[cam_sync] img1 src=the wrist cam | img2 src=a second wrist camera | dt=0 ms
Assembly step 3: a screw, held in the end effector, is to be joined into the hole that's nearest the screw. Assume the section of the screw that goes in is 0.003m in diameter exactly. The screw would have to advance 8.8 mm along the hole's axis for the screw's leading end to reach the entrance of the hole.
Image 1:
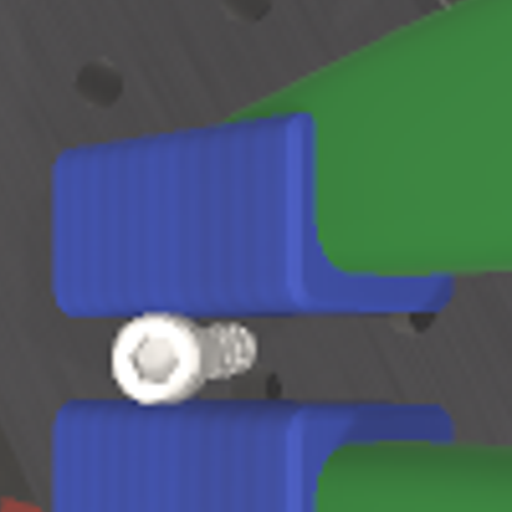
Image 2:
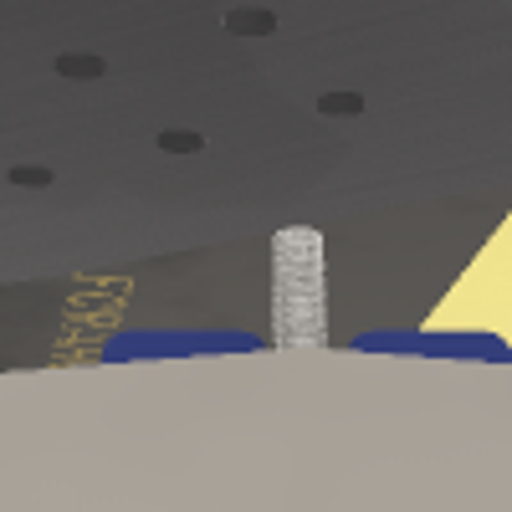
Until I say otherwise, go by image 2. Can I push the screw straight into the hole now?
Not yet. Move the screw 3 mm right. Then guide it straight in.
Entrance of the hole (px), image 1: (256, 390)
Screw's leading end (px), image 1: (232, 349)
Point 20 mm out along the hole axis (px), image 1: (180, 396)
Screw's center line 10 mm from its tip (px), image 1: (193, 354)
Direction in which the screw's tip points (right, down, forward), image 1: [0.40, -0.03, 0.92]
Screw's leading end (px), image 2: (297, 236)
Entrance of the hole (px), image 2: (341, 104)
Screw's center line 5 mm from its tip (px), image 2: (300, 318)
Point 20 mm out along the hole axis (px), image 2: (344, 429)
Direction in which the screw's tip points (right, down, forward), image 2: [-0.03, -0.86, 0.51]
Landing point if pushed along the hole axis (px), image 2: (297, 101)
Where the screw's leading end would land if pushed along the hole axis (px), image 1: (262, 349)
